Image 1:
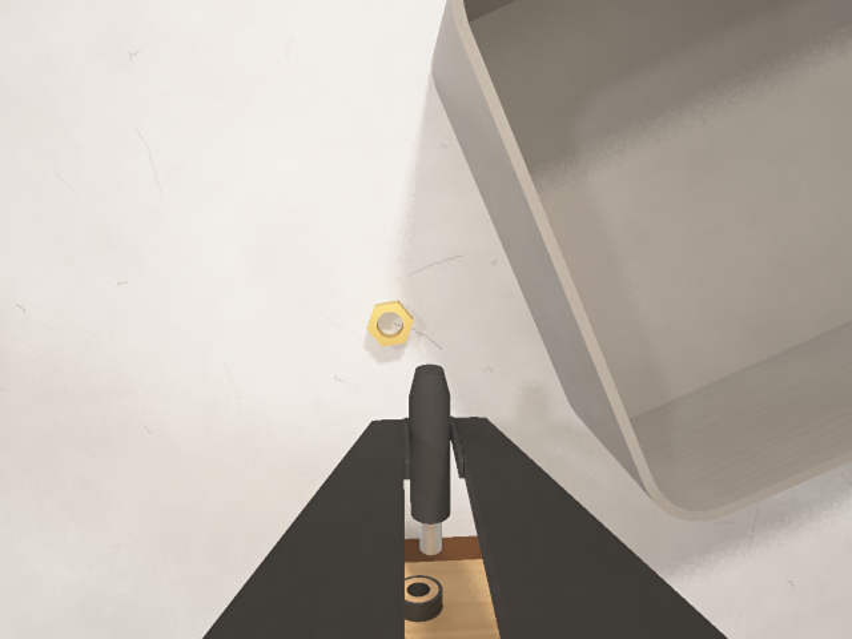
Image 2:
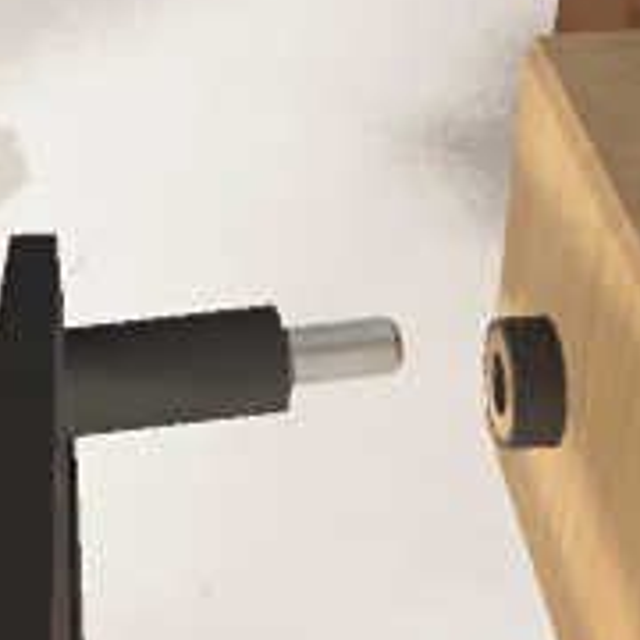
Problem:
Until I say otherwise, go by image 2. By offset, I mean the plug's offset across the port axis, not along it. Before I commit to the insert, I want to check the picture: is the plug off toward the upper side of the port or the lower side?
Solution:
It's off toward the upper side in the picture.
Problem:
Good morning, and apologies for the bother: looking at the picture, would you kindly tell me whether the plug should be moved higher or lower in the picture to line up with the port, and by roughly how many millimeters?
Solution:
Lower, by 4.1 mm
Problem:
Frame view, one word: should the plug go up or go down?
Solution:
down
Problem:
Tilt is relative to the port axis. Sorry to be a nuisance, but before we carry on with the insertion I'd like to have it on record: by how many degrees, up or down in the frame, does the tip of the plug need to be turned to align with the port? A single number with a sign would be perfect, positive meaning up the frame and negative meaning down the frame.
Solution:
-3°
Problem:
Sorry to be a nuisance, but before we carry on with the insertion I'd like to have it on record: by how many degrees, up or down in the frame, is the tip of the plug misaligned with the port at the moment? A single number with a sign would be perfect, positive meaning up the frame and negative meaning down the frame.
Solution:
+3°
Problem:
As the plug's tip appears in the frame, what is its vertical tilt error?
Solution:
Tip tilted up
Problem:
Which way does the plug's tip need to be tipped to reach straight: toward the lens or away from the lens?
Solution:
Toward the lens, by 4°.
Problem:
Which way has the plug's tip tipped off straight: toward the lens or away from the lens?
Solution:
Away from the lens, by 4°.
